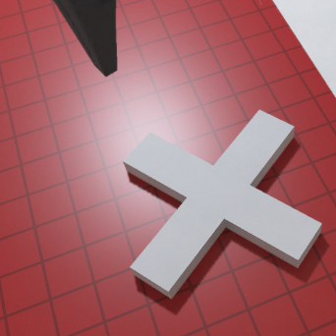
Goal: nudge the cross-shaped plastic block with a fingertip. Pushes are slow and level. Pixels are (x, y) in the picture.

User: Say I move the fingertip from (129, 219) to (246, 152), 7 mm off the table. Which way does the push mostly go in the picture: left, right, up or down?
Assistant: right

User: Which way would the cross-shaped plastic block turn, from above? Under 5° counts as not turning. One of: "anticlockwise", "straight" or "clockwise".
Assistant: clockwise
